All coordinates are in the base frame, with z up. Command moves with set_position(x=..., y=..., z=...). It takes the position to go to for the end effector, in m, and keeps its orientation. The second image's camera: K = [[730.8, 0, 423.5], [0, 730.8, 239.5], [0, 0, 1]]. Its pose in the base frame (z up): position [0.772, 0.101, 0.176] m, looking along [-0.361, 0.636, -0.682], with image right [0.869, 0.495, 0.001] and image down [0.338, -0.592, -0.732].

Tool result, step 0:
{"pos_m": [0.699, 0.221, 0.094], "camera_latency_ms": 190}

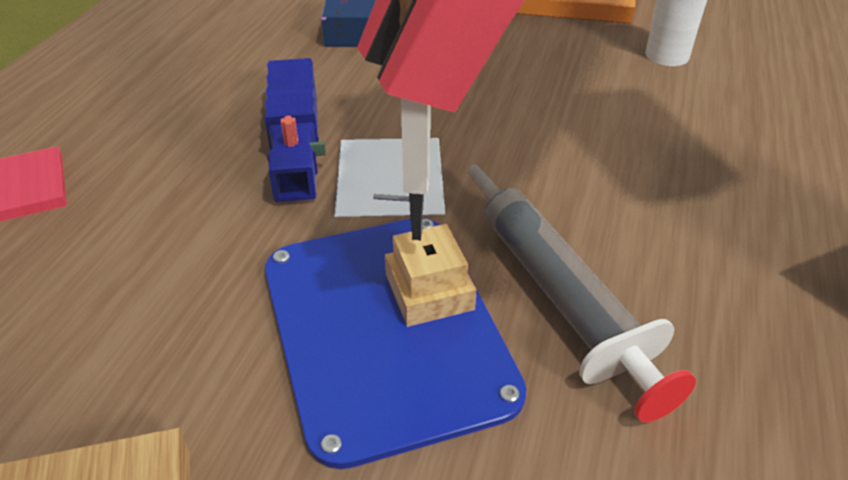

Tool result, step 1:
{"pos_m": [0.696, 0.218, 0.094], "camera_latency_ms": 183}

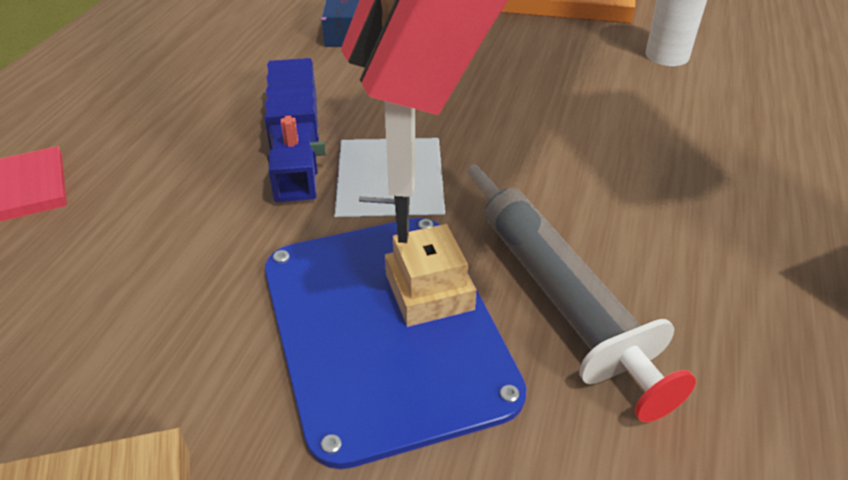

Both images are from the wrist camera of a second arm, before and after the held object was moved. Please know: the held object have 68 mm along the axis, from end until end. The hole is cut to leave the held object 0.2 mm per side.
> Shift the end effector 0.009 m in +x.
set_position(x=0.705, y=0.218, z=0.094)
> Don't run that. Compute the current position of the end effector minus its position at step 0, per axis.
[-0.003, -0.003, 0.000]
